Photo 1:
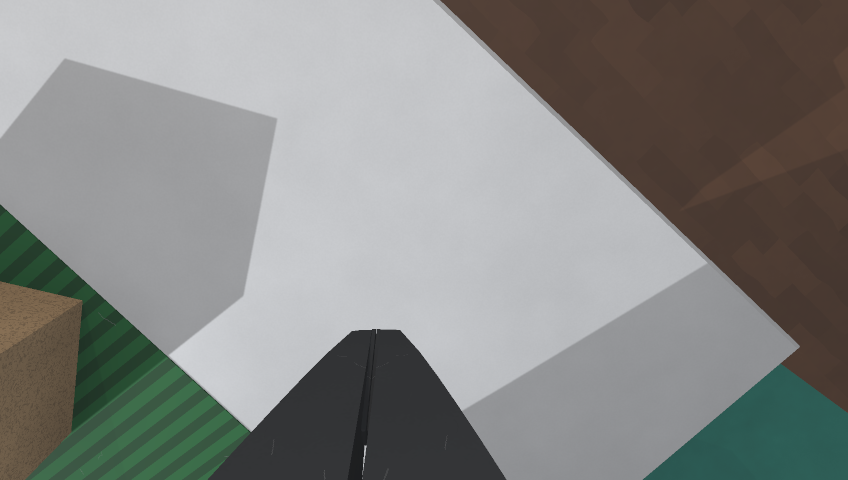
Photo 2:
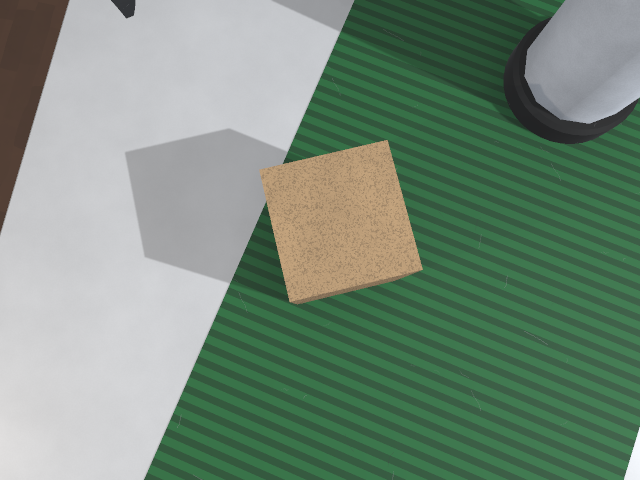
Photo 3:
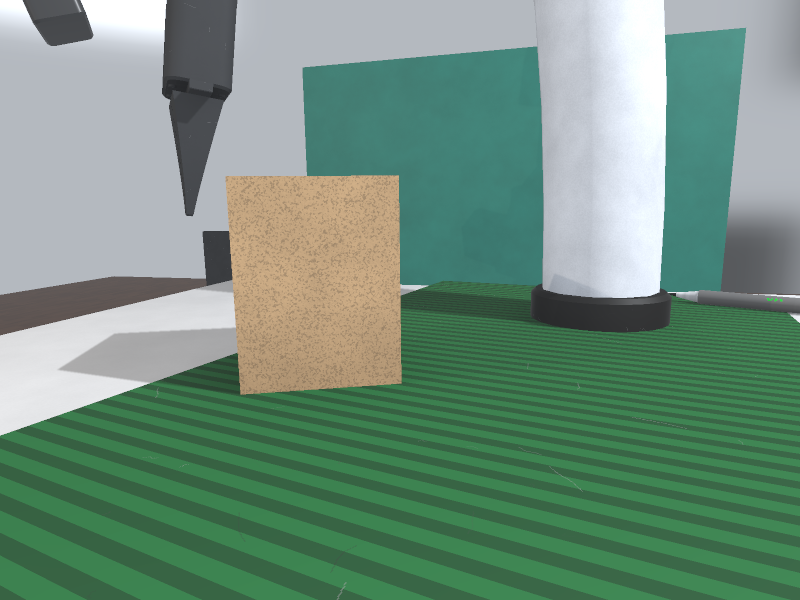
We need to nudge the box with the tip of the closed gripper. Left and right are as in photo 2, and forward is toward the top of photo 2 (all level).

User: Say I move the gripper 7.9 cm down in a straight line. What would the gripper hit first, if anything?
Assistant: The table
